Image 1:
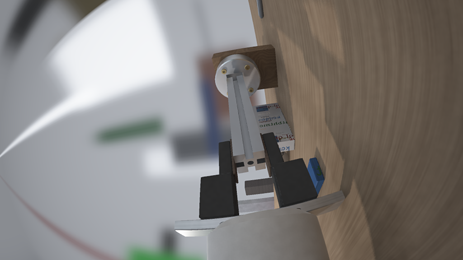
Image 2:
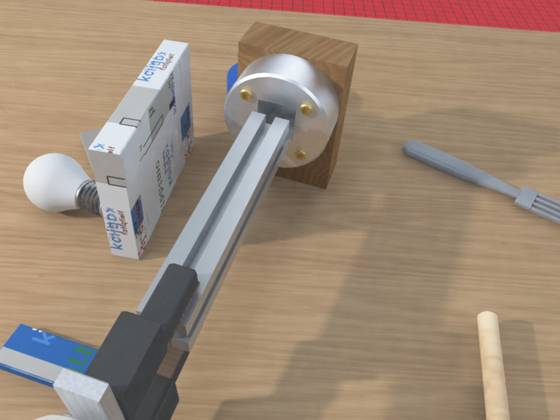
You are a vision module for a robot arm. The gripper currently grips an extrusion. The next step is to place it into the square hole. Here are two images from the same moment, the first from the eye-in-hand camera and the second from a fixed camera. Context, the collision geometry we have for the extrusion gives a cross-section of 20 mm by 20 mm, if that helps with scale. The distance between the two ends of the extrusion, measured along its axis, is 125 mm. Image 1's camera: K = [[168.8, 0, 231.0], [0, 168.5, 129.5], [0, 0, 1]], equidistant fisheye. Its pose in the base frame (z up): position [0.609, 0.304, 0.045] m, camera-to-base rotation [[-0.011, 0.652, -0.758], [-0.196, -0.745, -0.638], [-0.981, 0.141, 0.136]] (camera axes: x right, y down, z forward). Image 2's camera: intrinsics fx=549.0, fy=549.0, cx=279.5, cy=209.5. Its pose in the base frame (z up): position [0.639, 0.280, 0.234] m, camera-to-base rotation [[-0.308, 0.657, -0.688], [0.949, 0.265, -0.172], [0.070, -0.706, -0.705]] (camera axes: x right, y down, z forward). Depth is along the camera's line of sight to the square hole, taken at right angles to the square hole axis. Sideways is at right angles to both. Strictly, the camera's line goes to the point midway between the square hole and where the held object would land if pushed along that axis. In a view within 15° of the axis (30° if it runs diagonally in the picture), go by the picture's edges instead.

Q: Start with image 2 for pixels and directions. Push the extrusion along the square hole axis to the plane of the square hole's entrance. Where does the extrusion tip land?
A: (275, 120)
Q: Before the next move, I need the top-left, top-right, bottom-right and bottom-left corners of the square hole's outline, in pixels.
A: (258, 99), (296, 108), (292, 140), (256, 131)
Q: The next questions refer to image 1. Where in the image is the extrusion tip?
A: (235, 83)
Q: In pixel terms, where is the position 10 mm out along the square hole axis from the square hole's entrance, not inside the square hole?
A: (235, 83)
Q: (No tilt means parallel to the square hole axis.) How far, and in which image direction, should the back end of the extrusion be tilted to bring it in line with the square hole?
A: 4° to the left
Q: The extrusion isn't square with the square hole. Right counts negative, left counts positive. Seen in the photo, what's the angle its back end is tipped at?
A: -4°
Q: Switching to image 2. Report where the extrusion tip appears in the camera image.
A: (270, 130)
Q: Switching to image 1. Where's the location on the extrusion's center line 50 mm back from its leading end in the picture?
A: (239, 104)
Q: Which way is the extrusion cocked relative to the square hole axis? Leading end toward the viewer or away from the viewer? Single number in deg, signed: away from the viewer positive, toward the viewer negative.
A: 1
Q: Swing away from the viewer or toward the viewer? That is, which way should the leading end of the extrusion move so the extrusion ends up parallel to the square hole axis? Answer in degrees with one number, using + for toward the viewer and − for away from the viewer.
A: 1
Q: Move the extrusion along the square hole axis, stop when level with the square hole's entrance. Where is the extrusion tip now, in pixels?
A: (235, 80)
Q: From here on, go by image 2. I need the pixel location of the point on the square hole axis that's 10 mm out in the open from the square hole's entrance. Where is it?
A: (269, 130)
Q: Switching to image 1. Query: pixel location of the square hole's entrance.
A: (235, 80)
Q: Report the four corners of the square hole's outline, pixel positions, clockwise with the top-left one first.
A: (226, 74), (242, 72), (244, 86), (229, 89)
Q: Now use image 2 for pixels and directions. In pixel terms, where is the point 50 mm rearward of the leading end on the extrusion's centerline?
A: (235, 196)
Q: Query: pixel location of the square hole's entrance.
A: (275, 120)
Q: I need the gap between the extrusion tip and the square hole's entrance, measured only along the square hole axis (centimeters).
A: 0.97 cm
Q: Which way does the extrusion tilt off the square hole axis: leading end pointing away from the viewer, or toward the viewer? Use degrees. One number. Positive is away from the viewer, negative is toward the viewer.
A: -4
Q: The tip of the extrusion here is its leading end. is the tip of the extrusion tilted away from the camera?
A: no
